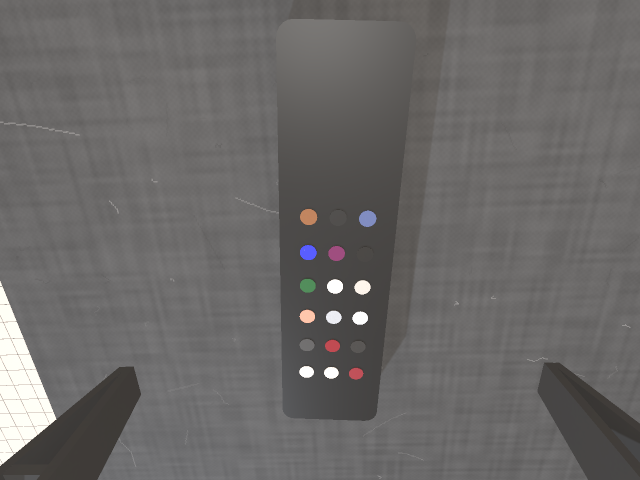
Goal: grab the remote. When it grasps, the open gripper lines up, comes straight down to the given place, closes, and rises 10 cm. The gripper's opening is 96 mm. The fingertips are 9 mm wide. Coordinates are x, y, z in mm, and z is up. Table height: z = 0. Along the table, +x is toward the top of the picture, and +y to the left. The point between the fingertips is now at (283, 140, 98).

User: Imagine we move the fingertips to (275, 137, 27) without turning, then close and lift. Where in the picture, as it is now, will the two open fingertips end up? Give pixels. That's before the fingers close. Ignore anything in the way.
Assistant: (223, 271) and (458, 267)

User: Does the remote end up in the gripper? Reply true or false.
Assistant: false

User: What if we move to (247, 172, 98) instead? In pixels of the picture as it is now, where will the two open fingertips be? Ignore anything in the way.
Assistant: (46, 477) and (393, 477)

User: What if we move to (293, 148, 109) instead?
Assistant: (66, 381) and (537, 377)

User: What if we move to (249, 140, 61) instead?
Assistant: (200, 380) and (468, 378)

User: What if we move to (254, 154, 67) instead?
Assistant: (152, 379) and (434, 376)

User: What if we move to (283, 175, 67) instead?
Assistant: (68, 309) and (375, 304)
